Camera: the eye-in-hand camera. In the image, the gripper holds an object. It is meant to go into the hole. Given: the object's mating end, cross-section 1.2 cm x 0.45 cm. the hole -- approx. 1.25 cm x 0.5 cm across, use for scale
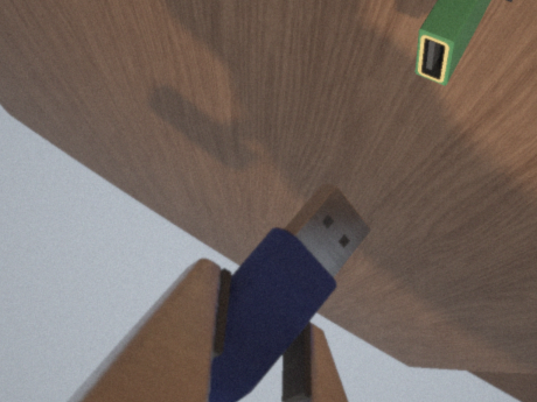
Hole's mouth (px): (432, 59)
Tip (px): (347, 206)
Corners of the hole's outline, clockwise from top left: (424, 37), (445, 45), (440, 80), (420, 72)
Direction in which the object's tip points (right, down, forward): [0.62, -0.73, 0.27]
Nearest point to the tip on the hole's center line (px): (343, 211)
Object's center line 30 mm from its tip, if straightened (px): (260, 348)
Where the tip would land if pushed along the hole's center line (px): (438, 51)

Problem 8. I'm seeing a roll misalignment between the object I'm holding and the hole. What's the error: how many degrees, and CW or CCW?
40.8° CCW

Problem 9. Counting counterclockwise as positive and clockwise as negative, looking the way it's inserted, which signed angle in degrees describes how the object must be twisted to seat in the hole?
-40.8°

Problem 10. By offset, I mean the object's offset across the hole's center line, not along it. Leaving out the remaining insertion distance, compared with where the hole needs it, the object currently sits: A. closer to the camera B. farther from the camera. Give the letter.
A

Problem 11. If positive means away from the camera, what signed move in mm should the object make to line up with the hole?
+3.5 mm

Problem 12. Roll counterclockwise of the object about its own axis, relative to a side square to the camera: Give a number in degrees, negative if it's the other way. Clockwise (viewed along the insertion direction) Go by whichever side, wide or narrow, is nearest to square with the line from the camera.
-32.6

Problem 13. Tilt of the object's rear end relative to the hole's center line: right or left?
Left

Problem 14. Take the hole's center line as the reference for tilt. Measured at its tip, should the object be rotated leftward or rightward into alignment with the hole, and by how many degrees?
Leftward, 7.7°

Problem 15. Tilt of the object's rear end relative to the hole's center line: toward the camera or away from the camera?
Toward

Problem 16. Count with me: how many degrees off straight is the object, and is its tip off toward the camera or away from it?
1.6 degrees, away from the camera.
